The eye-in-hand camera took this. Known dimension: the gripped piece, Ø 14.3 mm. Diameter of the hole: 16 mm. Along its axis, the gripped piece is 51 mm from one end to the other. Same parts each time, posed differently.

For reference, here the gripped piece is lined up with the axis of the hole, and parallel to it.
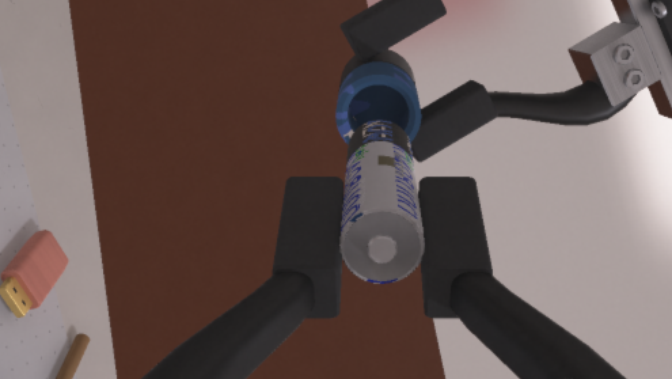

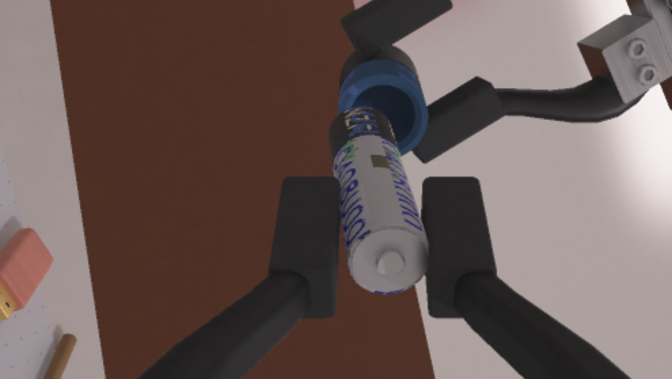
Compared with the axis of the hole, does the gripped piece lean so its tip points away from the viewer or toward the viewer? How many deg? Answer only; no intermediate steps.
6 degrees toward
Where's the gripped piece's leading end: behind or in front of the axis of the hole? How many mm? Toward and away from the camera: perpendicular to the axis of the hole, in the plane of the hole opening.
1.8 mm in front
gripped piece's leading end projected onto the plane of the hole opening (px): (359, 112)

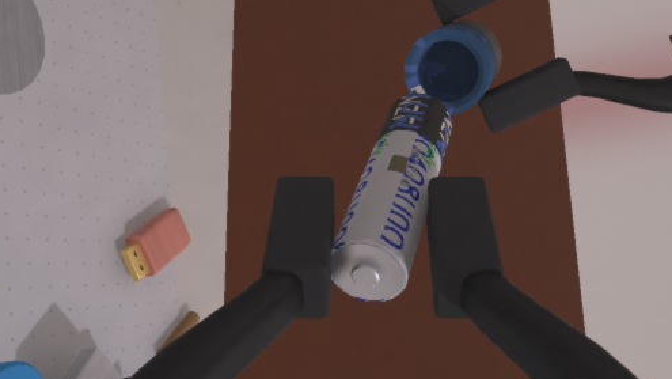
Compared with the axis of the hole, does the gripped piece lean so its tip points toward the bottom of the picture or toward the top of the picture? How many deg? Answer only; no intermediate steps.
20 degrees up
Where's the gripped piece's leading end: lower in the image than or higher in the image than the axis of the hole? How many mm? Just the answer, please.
6.4 mm lower
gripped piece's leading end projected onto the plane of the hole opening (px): (443, 97)

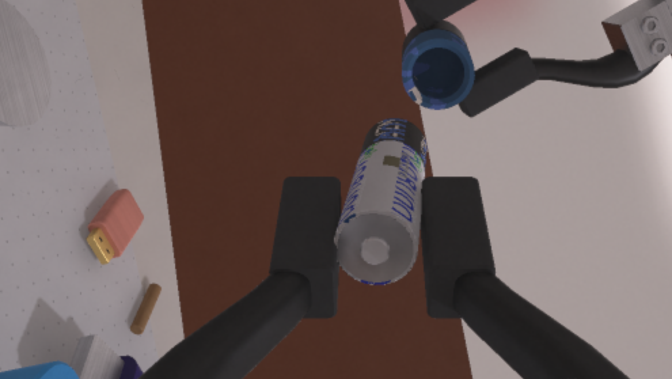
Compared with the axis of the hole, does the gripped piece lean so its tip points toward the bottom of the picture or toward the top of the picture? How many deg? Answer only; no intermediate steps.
1 degree up
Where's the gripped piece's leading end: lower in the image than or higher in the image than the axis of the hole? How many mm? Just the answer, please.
0.3 mm lower
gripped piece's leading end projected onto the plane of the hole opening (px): (397, 75)

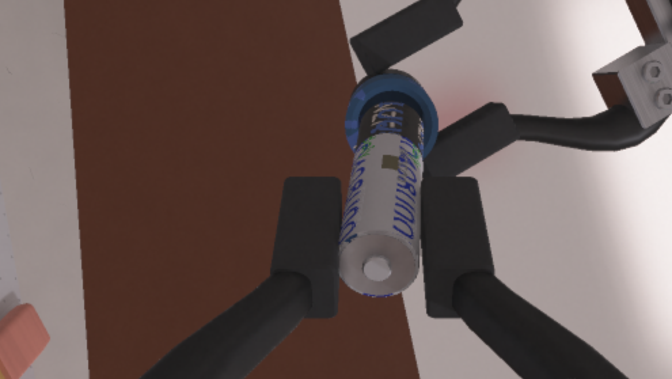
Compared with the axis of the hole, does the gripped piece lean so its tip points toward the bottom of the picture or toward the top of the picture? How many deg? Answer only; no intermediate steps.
19 degrees up
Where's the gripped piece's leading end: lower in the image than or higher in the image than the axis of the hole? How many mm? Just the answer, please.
0.2 mm higher
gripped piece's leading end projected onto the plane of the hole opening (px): (390, 124)

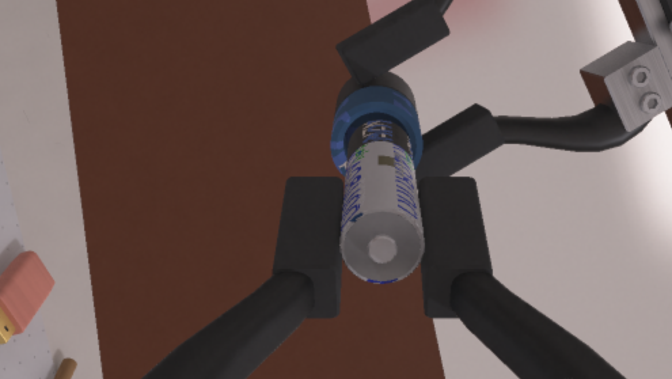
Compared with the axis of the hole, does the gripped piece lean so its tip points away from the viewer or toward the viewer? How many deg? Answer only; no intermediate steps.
0 degrees
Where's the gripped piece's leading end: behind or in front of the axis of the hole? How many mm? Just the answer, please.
2.2 mm in front
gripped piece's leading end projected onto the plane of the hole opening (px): (379, 137)

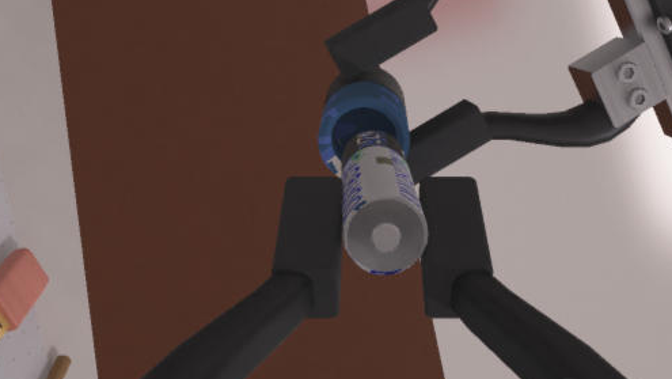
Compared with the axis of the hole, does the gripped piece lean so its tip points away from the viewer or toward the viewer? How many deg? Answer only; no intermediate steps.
5 degrees away
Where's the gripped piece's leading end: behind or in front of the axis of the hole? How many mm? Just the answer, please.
1.2 mm behind
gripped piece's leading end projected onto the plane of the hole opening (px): (372, 146)
